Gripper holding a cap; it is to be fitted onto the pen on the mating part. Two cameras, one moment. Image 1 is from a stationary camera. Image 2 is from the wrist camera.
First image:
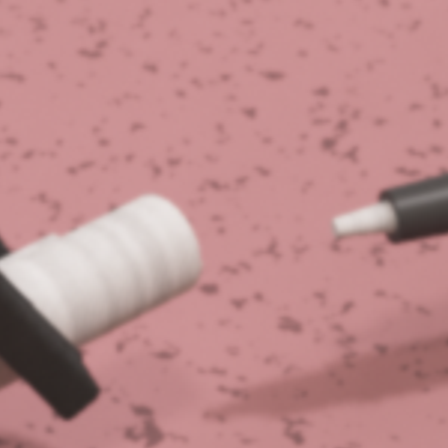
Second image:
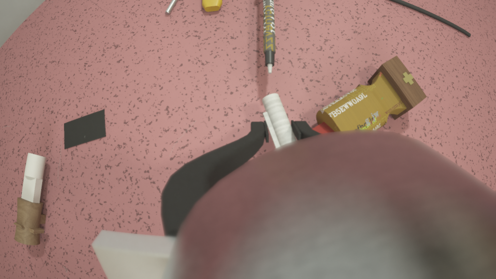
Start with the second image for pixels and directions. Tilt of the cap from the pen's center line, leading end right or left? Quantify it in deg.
20° left
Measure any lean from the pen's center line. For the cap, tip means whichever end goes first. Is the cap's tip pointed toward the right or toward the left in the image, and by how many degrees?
Toward the left, 20°
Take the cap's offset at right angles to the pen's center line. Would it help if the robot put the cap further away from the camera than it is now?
Yes
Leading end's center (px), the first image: x=168, y=242
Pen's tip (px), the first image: x=334, y=229
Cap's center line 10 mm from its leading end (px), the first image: x=90, y=282
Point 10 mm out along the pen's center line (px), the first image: x=242, y=249
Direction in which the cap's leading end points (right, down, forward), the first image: [0.76, -0.38, 0.53]
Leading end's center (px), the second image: x=269, y=97
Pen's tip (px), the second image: x=269, y=73
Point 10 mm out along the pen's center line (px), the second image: x=270, y=87
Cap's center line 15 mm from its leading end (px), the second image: x=279, y=120
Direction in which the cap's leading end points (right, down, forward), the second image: [-0.33, -0.92, 0.22]
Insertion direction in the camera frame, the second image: [0.02, -0.97, 0.25]
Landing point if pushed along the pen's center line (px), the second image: x=269, y=71
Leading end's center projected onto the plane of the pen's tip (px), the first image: x=333, y=206
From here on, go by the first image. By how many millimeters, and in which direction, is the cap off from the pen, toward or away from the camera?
1.2 mm toward the camera
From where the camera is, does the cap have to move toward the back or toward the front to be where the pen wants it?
back
